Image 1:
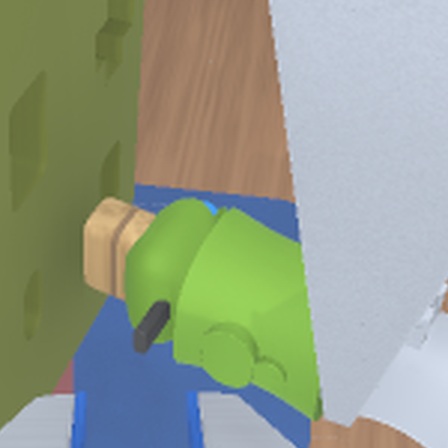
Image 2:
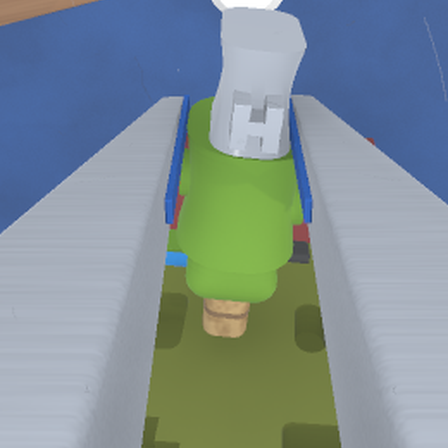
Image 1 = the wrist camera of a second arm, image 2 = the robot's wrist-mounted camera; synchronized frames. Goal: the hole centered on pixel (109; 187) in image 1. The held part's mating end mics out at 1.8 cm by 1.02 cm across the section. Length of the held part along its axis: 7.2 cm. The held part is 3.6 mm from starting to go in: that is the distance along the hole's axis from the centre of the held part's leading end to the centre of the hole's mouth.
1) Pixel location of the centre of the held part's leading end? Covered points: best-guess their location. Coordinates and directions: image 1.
[97, 241]

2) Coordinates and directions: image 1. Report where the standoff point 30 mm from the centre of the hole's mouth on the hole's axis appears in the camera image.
[257, 228]

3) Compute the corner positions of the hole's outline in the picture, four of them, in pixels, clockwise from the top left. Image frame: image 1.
[121, 134], [117, 206], [98, 238], [100, 165]

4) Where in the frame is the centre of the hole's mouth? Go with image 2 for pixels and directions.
[163, 319]

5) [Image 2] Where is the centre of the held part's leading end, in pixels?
[224, 308]

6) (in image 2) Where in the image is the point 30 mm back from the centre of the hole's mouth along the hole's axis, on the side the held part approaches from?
[156, 213]

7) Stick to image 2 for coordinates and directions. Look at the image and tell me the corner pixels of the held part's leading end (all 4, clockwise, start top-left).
[205, 281], [243, 285], [244, 338], [202, 334]

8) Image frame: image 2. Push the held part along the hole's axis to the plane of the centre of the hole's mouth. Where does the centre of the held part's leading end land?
[224, 320]

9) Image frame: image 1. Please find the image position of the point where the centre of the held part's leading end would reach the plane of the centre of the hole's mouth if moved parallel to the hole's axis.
[79, 235]

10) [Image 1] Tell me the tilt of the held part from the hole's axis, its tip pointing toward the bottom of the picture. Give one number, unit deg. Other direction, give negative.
-5

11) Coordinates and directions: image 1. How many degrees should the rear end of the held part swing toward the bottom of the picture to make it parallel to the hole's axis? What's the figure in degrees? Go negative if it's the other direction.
-5

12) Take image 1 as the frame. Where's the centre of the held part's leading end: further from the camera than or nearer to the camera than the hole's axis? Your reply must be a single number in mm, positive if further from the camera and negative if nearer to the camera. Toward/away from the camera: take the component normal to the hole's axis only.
-10.5

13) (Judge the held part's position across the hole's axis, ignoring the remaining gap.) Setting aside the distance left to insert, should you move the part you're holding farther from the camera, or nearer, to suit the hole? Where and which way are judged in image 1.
Farther

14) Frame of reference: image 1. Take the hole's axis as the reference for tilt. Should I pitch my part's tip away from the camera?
No.

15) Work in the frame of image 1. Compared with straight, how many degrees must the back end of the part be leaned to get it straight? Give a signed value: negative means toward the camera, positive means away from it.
+5°

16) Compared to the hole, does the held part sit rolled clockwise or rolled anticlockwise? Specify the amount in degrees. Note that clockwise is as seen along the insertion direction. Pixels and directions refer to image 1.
Anticlockwise, 4 degrees

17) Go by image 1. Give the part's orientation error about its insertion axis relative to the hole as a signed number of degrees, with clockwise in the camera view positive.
-4°

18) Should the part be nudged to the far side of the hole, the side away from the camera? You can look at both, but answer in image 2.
Yes

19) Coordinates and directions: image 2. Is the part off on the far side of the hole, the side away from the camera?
No

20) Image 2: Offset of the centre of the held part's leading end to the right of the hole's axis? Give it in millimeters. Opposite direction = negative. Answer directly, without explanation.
14.7

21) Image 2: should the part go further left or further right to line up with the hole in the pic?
further left

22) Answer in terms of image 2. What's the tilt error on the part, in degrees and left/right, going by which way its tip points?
7° left

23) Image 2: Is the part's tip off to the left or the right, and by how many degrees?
The left, 7°
